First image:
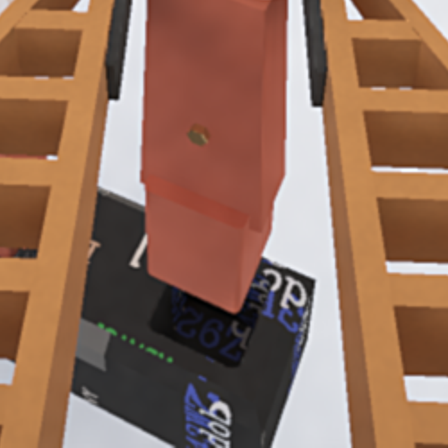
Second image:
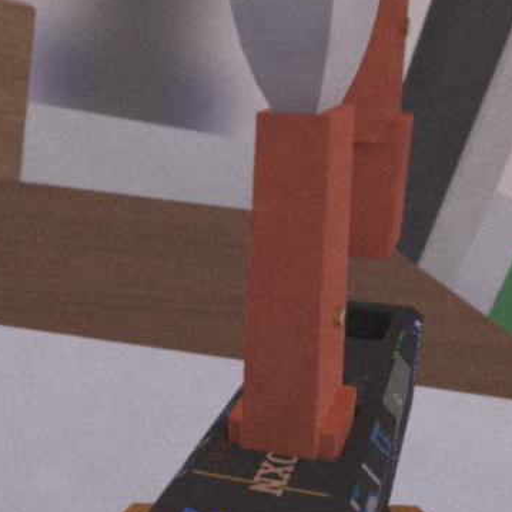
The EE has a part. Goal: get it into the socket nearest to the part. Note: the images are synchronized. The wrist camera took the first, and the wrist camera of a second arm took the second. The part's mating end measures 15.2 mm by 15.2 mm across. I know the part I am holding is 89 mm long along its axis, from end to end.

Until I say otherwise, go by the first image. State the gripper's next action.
It's lined up and straight, so slide it straight in.
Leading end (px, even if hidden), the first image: (211, 251)
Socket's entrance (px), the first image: (211, 301)
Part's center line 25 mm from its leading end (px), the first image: (213, 151)
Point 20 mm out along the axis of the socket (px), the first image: (212, 232)
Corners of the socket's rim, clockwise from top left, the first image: (187, 241), (273, 278), (237, 370), (146, 326)
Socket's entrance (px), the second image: (346, 320)
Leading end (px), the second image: (353, 245)
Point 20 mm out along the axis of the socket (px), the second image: (355, 215)
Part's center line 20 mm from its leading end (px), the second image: (362, 128)
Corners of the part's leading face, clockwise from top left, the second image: (322, 232), (397, 239), (387, 259), (305, 251)
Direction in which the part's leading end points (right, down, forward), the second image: [-0.02, 0.89, 0.46]
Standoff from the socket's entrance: 14.7 mm
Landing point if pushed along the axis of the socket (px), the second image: (347, 320)
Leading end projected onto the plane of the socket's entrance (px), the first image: (210, 301)
